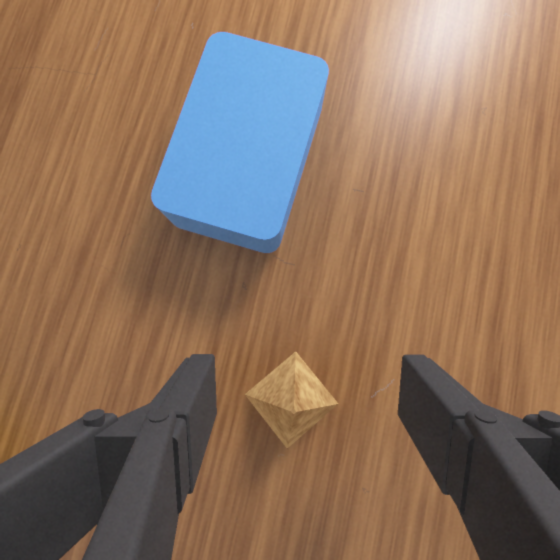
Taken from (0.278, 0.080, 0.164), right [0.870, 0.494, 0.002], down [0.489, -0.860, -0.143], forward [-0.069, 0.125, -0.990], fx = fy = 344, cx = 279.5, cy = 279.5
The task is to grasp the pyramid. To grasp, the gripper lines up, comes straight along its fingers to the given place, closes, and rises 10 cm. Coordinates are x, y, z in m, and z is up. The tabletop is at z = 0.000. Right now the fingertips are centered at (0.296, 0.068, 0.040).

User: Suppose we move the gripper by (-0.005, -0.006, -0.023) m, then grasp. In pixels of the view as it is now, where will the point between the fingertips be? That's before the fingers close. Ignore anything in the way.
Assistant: (286, 382)

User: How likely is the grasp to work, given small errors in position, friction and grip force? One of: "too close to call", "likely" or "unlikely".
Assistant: unlikely

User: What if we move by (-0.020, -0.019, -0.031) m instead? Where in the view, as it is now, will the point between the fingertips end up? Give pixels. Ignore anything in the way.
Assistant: (240, 389)

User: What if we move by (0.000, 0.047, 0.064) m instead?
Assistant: (461, 210)

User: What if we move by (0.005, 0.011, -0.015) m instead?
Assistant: (329, 360)

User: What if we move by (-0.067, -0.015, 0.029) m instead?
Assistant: (77, 326)
